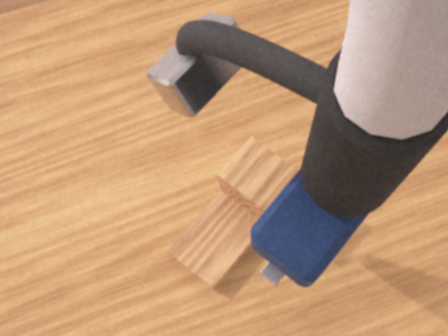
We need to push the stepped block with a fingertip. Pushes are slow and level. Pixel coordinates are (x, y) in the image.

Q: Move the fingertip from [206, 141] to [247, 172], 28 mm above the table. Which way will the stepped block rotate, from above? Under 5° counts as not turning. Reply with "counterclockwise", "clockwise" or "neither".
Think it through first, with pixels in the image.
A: In the image, it goes mostly right.
The center of mass is at [246, 200]. Projected to the push's height, it's at [245, 195].
The push's line passes above the center of mass.
Pushing right, above the center of mass, turns it clockwise.
Answer: clockwise
